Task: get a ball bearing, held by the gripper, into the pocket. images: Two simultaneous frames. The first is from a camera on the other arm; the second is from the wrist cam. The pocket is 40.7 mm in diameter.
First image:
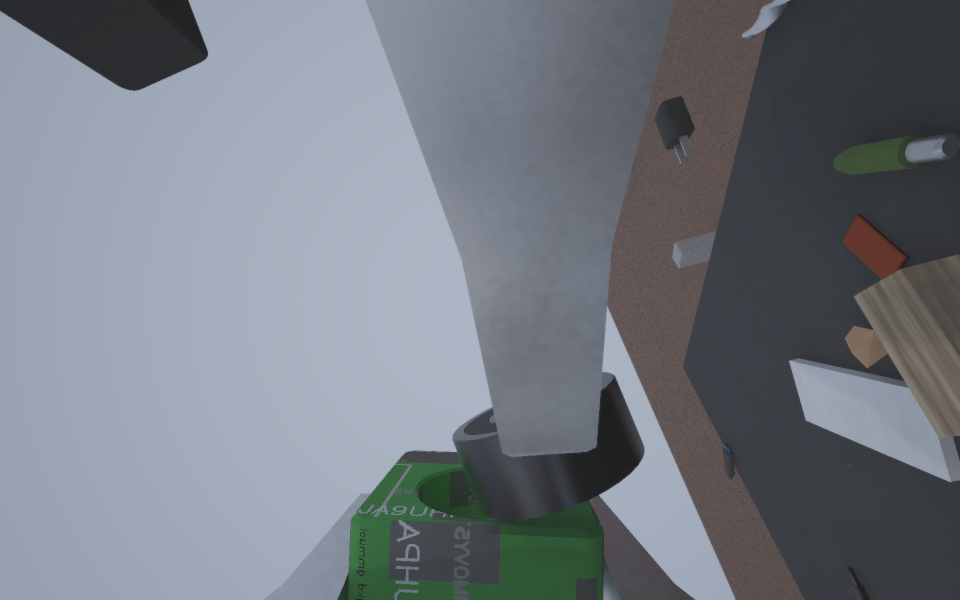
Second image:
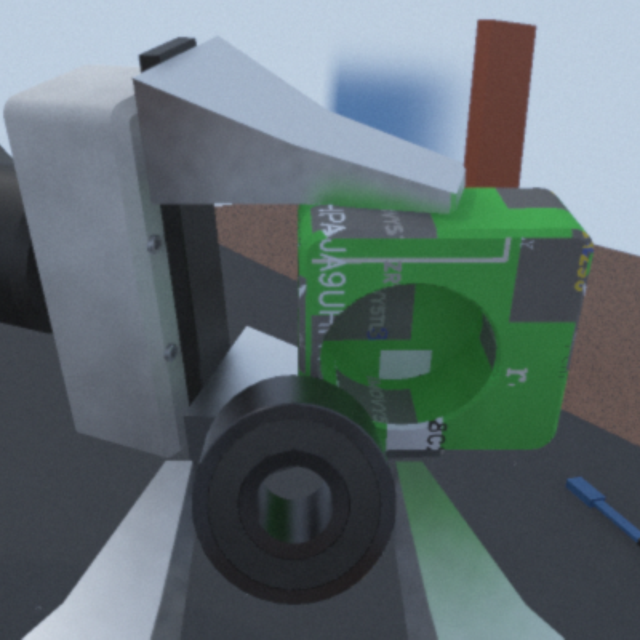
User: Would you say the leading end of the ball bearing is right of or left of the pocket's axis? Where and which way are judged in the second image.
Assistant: Left

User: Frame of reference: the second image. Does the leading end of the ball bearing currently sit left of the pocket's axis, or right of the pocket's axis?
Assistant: Left

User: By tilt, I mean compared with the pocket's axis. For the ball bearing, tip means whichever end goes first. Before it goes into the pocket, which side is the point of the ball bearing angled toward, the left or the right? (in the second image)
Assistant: It's angled toward the left.

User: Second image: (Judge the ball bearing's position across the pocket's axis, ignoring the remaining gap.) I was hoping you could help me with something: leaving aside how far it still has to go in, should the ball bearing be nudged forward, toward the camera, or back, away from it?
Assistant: forward

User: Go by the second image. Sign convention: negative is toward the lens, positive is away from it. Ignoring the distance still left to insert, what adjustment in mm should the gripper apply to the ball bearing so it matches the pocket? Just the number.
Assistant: -14

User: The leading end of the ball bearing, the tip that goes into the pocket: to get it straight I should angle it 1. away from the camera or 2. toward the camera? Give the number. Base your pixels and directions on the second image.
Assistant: 2
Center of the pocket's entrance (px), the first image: [487, 488]
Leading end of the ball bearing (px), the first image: [558, 471]
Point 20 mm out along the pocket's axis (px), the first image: [489, 419]
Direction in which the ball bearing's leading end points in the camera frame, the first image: [0.36, 0.93, -0.08]
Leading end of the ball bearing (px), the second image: [293, 465]
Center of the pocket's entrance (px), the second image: [408, 360]
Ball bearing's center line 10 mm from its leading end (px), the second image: [293, 487]
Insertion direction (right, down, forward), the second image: [0.00, -0.41, 0.91]
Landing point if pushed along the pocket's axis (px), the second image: [292, 417]
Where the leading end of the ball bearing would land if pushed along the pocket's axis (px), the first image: [557, 533]
